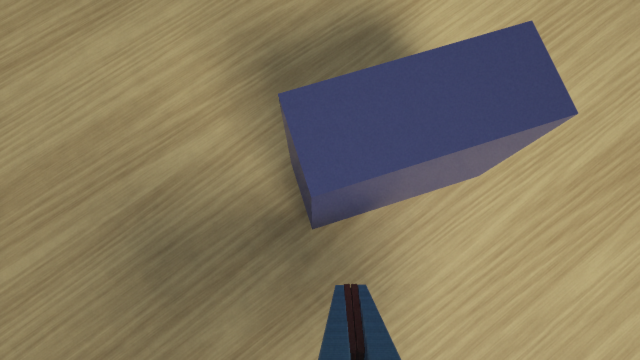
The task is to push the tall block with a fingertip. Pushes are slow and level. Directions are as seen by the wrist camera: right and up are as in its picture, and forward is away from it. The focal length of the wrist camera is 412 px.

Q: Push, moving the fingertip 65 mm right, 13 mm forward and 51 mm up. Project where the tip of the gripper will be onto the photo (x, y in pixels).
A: (554, 120)

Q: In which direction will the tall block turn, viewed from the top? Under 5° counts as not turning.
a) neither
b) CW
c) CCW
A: c

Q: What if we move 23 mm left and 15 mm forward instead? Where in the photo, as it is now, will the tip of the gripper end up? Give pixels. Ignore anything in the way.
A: (272, 282)

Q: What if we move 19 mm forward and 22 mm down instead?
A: (345, 346)
